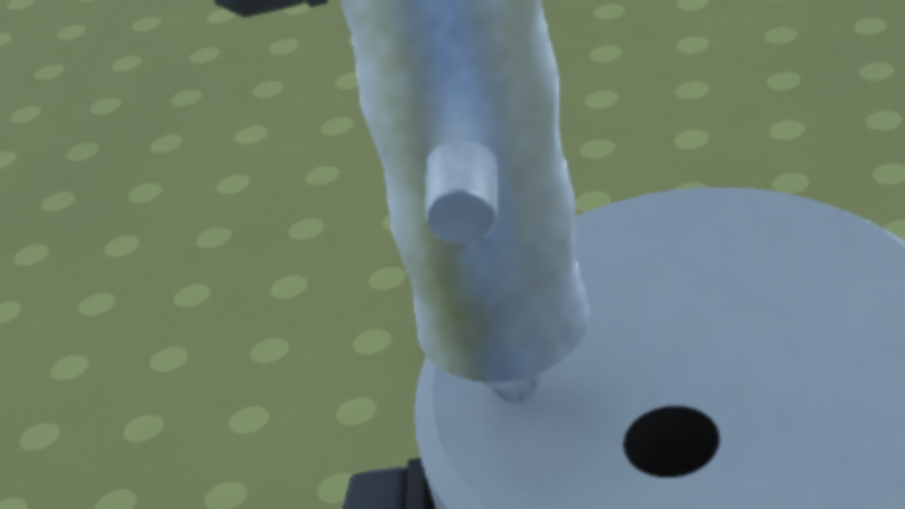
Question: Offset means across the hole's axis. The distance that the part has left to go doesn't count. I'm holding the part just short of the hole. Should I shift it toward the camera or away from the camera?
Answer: I should shift it toward the camera.
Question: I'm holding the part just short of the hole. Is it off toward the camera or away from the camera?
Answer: It's off away from the camera.
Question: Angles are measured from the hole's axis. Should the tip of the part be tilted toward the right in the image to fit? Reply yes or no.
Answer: yes
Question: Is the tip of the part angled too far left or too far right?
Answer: Too far left
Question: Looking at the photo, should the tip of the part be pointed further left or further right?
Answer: It should be pointed further right.
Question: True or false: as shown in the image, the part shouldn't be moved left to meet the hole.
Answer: True
